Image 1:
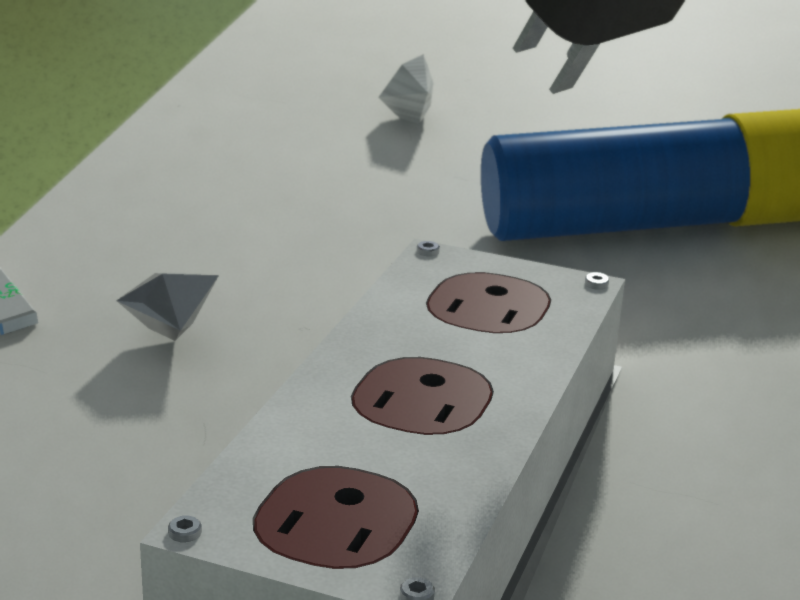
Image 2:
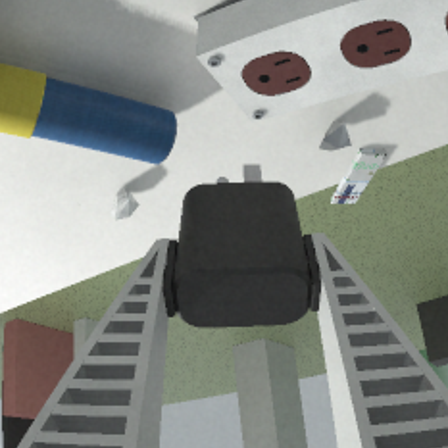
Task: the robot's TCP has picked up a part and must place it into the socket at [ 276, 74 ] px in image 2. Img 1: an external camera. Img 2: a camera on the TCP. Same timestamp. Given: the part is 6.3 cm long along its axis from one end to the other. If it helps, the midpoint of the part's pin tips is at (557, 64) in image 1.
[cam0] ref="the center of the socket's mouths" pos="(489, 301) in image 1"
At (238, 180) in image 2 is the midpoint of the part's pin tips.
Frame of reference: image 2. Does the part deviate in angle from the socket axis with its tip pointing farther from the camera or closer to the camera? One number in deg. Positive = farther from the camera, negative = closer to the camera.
29
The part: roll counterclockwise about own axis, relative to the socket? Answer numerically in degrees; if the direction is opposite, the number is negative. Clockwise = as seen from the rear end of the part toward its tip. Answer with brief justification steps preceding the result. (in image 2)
Across its tip, its midline runs from (216, 181) to (260, 180)
Matched to the socket, that would run from (218, 189) to (257, 171)
So it's rolled about 26° clockwise
Final answer: -26
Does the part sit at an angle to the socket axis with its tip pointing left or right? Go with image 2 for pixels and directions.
left
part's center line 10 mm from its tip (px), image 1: (578, 30)
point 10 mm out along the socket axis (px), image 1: (492, 261)
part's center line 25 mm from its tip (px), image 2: (239, 220)
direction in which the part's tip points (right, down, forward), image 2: [-0.03, -0.62, 0.78]
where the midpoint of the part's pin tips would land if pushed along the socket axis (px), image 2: (236, 75)
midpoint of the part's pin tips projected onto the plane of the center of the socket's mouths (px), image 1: (537, 279)
